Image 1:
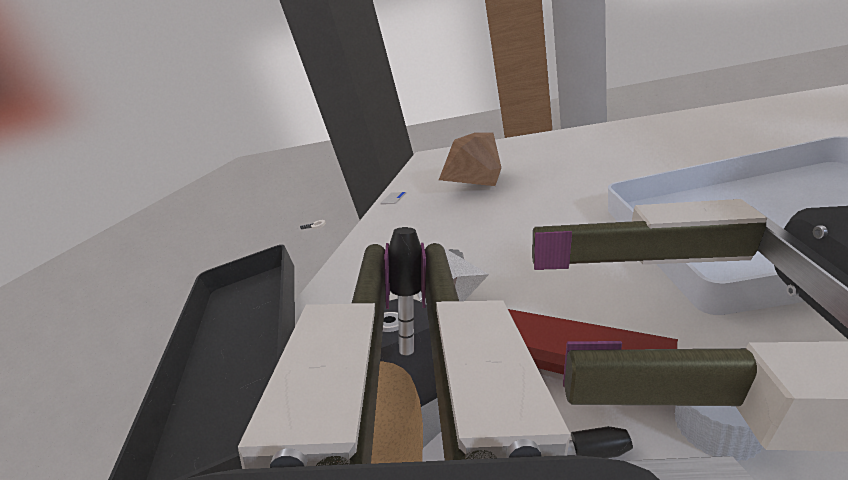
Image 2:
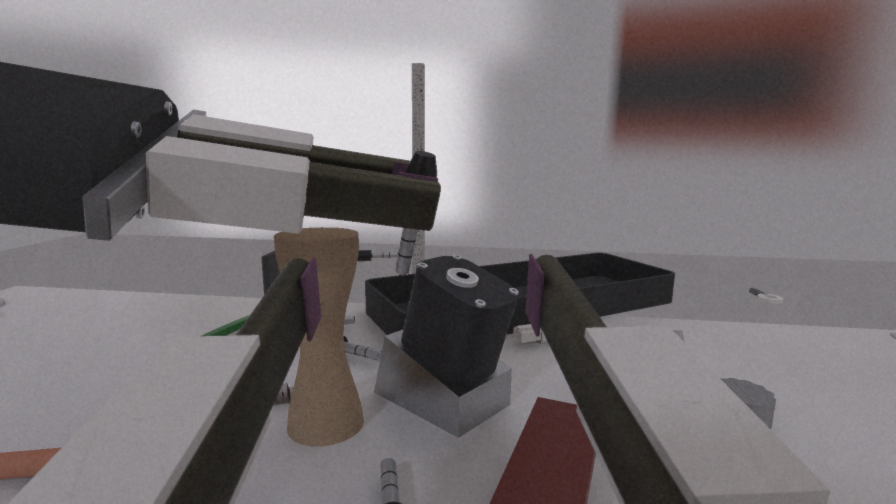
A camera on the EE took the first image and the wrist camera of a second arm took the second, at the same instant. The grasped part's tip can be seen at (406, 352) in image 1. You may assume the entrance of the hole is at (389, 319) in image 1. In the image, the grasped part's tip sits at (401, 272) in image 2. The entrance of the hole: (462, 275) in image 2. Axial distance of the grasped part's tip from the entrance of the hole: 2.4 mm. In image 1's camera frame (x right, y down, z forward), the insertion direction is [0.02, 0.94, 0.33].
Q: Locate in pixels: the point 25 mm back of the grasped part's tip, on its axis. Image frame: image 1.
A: (405, 299)

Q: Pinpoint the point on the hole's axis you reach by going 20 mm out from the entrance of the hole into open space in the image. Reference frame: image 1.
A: (387, 283)

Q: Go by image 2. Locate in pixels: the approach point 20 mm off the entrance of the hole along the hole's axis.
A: (472, 237)

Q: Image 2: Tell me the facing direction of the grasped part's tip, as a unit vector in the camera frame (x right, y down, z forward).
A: [-0.21, 0.89, 0.41]

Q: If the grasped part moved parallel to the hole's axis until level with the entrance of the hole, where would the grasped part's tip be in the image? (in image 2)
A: (400, 277)

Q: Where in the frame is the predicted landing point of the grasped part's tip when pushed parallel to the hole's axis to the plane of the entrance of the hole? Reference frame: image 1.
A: (406, 357)

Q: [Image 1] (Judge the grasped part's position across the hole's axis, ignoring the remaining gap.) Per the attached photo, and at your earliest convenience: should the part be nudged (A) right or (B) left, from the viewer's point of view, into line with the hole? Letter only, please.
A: B

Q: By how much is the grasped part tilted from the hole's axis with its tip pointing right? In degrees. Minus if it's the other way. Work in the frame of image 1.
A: -1

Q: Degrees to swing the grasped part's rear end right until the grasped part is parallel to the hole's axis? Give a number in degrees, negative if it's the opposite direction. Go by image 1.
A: -1

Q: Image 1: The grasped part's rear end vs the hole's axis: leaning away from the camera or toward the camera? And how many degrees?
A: 0°

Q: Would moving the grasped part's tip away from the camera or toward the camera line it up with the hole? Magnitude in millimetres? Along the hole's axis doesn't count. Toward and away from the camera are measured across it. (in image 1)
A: 31.6 mm away
